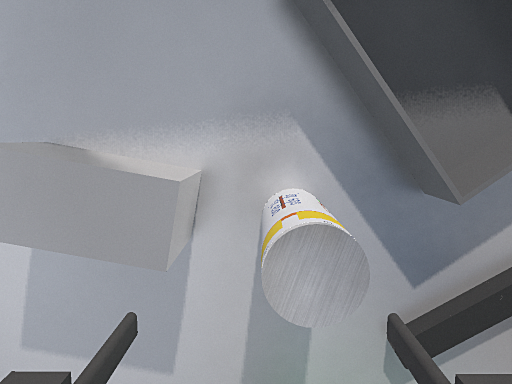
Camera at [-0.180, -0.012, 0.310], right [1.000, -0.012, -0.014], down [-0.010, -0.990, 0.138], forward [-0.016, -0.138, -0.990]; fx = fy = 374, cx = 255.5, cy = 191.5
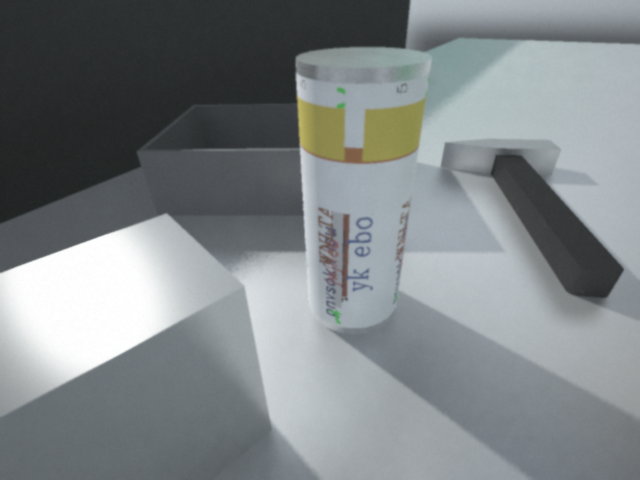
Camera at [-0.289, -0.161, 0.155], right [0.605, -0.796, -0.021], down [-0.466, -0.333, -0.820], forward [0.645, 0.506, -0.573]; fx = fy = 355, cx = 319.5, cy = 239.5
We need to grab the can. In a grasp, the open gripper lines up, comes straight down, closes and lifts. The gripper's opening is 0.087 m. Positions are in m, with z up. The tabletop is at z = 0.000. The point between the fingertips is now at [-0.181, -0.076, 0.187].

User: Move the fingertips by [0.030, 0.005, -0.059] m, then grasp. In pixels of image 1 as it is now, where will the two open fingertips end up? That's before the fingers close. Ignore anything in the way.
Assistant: [233, 257] and [407, 257]

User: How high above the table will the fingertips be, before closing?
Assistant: 0.128 m

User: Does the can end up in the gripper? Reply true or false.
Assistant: true

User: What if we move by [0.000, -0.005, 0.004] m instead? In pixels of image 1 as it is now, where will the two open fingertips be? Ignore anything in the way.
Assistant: [134, 344] and [390, 346]

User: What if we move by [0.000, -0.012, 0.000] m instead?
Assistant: [139, 357] and [384, 358]

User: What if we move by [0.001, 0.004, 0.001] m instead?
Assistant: [137, 315] and [389, 316]

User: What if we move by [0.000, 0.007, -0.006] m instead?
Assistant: [141, 297] and [382, 298]
